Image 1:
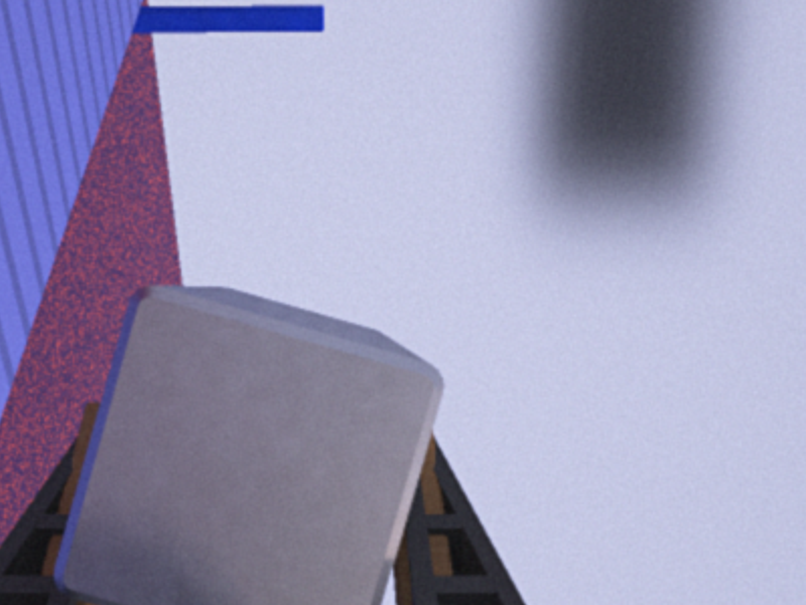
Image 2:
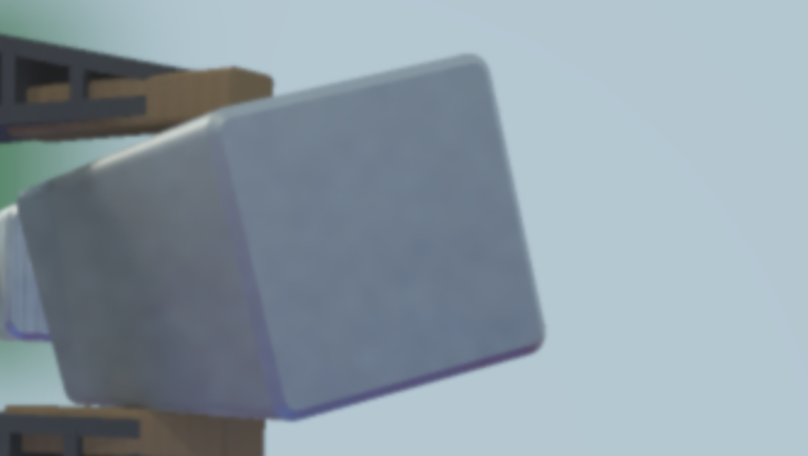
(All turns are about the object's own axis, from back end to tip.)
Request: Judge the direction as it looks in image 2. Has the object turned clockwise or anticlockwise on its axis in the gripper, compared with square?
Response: anticlockwise
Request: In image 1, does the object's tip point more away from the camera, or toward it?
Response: away
